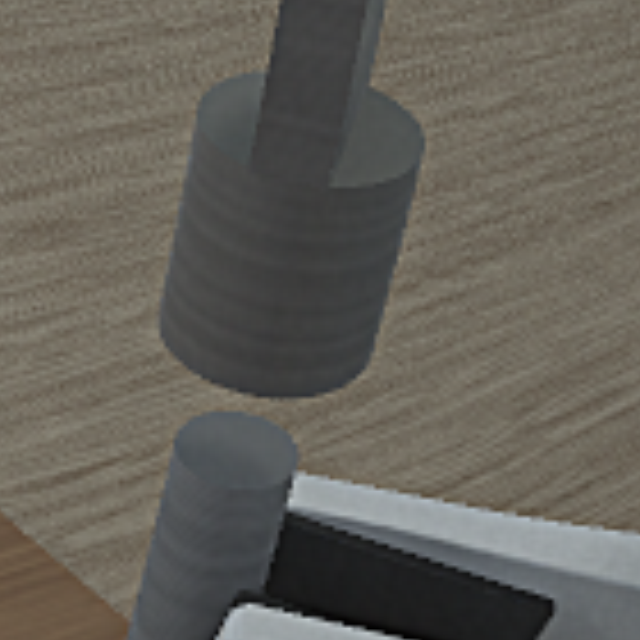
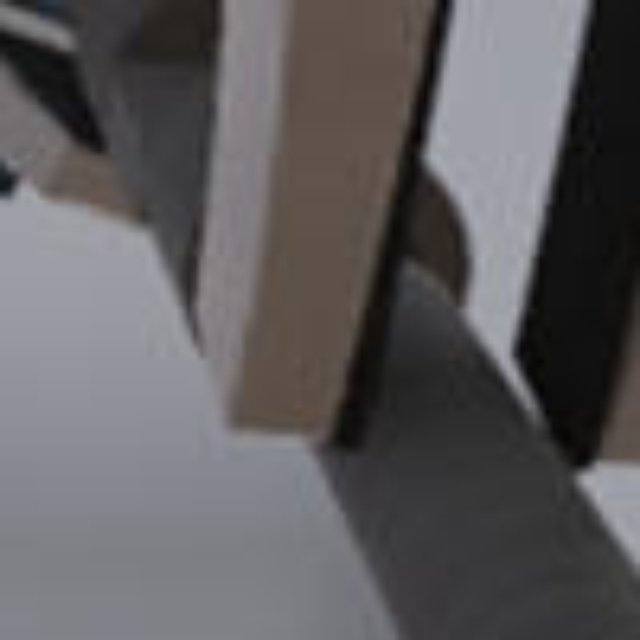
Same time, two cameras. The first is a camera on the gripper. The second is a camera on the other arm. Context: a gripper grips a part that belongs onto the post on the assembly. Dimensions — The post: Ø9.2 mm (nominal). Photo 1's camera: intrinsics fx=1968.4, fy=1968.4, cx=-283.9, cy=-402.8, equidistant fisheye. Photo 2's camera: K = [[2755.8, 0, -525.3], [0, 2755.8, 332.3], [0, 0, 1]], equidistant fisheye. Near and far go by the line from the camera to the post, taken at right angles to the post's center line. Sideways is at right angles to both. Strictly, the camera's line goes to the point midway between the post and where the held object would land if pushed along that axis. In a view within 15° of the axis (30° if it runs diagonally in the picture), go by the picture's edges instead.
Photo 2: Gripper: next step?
It's lined up and straight, so push it straight on.
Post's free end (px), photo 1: (237, 449)
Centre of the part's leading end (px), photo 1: (265, 334)
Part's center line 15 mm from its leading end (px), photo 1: (305, 153)
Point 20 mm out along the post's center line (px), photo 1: (290, 222)
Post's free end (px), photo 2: (368, 346)
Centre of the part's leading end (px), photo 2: (329, 278)
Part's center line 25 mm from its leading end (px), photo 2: (253, 150)
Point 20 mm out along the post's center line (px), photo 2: (297, 225)
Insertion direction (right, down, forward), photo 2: [-0.11, 0.32, -0.94]
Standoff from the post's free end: 10.5 mm
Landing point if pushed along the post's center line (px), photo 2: (368, 346)
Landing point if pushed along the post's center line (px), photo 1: (237, 449)
